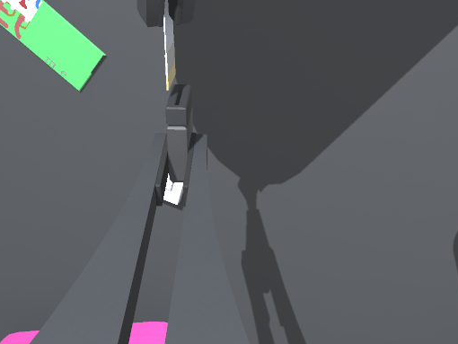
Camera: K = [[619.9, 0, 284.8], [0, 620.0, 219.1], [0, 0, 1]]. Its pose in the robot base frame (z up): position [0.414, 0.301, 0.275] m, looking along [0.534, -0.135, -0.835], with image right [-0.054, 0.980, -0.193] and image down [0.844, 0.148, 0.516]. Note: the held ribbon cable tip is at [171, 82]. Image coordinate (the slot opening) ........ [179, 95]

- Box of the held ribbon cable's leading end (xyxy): [166, 74, 175, 90]
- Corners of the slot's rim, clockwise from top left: [179, 86], [183, 86], [178, 104], [174, 104]
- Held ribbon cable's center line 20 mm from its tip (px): [167, 11]
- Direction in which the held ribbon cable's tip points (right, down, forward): [-0.05, 0.84, 0.53]
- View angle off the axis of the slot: 69°
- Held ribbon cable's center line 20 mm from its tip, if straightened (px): [167, 11]
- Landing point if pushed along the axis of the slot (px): [171, 89]
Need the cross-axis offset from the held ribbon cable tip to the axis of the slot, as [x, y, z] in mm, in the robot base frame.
[0.0, 3.5, 3.4]
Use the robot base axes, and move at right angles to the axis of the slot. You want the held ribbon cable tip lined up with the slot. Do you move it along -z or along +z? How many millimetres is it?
+z, 3.4 mm
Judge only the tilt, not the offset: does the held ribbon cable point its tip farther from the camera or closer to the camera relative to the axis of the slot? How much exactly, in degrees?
0°
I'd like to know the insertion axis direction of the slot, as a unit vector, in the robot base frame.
[1.00, 0.00, 0.00]
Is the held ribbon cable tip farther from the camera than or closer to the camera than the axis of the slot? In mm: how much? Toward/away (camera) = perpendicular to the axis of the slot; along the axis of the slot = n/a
Farther, 4.4 mm
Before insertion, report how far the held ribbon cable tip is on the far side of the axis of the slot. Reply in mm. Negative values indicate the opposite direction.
+4.4
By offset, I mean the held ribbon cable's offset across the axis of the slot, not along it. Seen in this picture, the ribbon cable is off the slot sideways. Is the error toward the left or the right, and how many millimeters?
Toward the left, 2.1 mm
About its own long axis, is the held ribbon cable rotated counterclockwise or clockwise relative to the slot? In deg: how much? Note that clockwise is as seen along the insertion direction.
Clockwise, 3°
